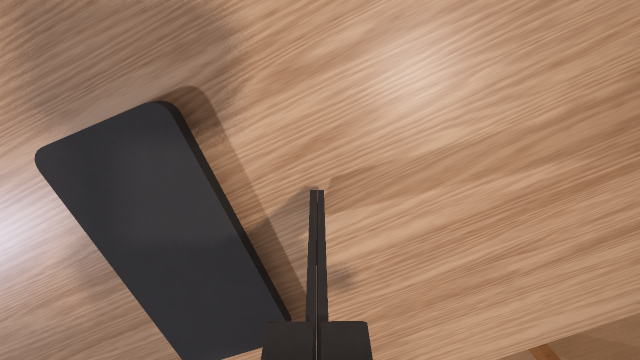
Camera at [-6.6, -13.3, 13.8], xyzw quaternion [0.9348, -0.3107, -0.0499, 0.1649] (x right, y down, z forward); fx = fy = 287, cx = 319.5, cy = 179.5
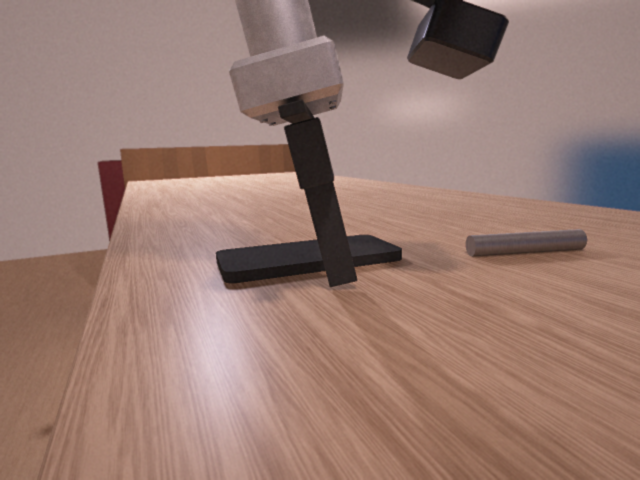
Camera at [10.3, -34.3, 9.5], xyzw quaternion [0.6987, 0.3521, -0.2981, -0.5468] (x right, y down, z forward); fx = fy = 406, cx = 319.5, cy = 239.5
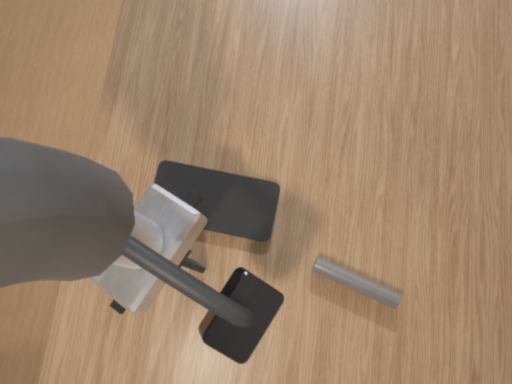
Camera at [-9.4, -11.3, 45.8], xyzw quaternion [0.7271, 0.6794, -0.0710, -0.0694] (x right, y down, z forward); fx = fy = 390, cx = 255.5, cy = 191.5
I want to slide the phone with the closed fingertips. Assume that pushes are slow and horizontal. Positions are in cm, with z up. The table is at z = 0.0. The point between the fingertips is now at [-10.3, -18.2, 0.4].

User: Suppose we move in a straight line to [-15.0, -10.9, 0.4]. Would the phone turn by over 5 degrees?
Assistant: Yes

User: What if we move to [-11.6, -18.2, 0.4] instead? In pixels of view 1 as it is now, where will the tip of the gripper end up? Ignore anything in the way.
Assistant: [296, 218]
